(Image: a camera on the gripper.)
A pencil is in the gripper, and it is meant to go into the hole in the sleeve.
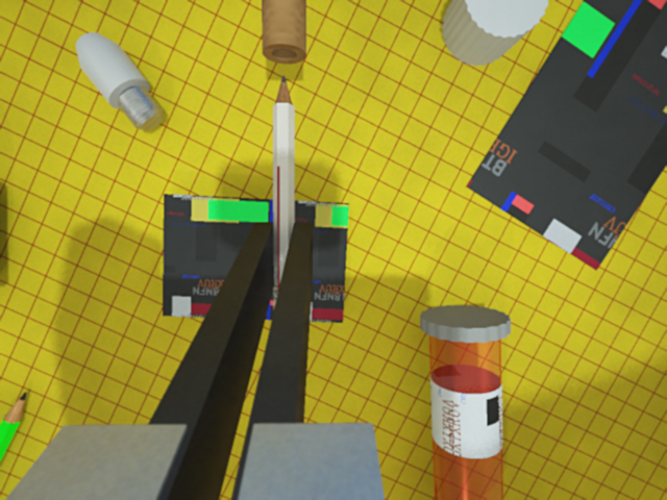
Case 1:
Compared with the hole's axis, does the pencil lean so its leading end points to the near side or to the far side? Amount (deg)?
0 degrees
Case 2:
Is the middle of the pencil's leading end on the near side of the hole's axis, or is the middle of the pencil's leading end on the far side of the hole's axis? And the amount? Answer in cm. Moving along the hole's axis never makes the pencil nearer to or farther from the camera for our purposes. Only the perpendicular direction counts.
0.09 cm to the near side
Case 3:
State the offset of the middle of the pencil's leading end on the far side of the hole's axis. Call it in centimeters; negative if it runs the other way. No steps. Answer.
-0.09
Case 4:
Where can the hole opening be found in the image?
x=284, y=54
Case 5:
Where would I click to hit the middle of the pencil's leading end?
x=283, y=76
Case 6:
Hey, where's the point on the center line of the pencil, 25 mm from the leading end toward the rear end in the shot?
x=283, y=148
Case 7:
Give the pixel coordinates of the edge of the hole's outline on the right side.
x=296, y=55
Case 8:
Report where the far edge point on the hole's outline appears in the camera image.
x=284, y=60
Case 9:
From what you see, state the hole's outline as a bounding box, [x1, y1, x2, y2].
[271, 48, 296, 60]
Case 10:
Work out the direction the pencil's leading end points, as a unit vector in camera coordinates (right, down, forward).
[0.01, -1.00, -0.08]
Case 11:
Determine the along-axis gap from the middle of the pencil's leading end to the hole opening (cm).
0.77
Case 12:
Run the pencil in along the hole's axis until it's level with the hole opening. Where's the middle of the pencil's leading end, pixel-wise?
x=283, y=53
